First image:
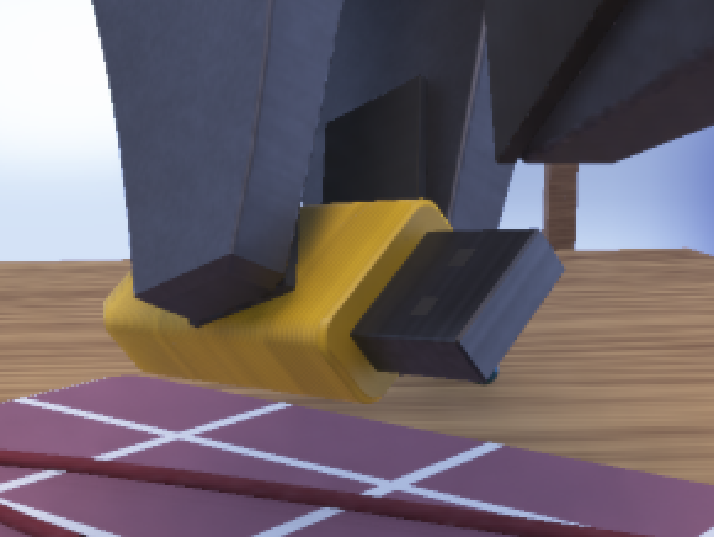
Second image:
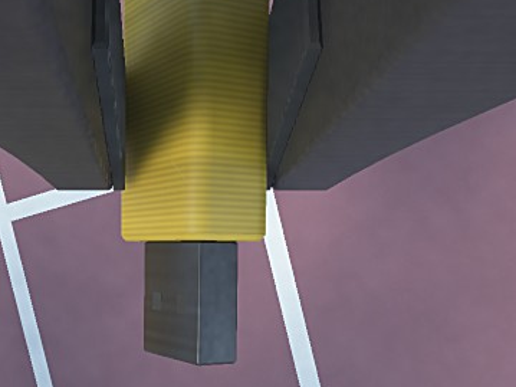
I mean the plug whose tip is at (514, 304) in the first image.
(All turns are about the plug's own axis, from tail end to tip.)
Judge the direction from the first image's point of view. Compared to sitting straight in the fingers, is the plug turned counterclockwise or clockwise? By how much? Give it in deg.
clockwise, 27.4°
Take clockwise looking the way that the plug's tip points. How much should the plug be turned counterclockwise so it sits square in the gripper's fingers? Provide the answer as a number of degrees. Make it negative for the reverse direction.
-27.4
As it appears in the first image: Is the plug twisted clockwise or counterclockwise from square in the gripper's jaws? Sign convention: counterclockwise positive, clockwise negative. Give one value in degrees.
-27.4
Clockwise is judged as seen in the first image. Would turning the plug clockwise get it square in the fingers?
no
